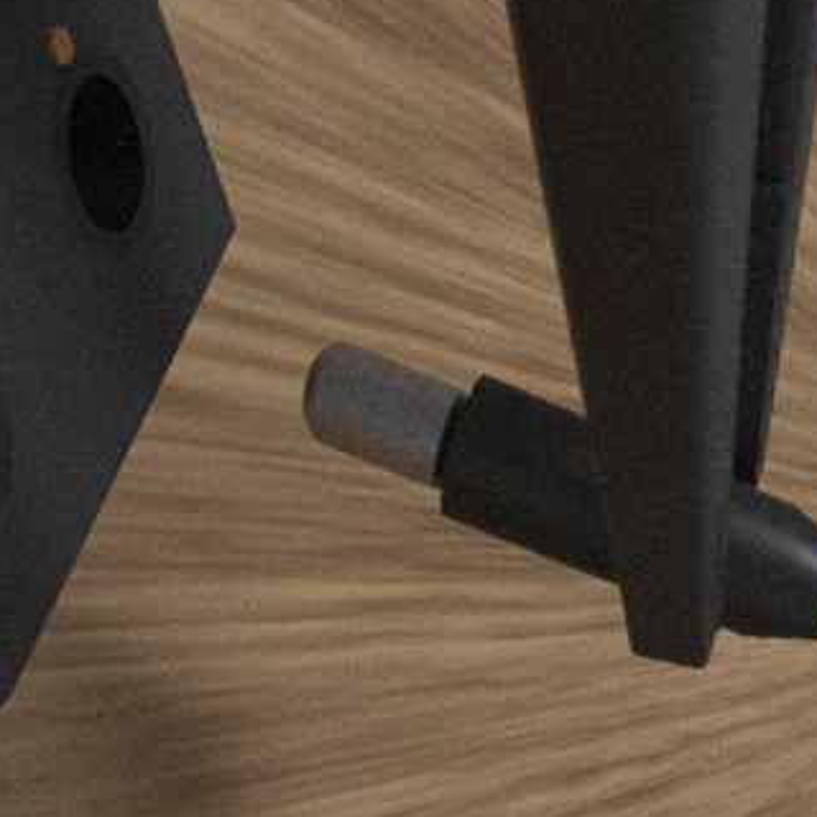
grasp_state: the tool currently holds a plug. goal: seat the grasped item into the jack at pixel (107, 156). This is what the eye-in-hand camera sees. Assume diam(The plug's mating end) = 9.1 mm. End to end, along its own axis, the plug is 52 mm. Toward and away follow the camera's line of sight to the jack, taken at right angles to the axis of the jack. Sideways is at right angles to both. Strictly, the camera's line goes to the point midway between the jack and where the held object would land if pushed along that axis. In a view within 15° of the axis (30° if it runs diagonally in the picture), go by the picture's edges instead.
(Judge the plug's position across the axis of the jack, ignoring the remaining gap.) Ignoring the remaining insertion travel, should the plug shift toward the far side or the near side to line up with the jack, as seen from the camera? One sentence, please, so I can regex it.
It should shift toward the near side.
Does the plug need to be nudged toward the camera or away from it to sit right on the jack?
Toward it
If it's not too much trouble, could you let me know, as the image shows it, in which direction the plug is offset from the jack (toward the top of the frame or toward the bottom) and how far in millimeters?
Toward the bottom of the frame, 13 mm
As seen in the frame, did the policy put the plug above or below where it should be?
Below
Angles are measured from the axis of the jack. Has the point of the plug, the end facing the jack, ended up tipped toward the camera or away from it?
Toward the camera
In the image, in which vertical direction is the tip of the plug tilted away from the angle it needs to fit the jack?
Up
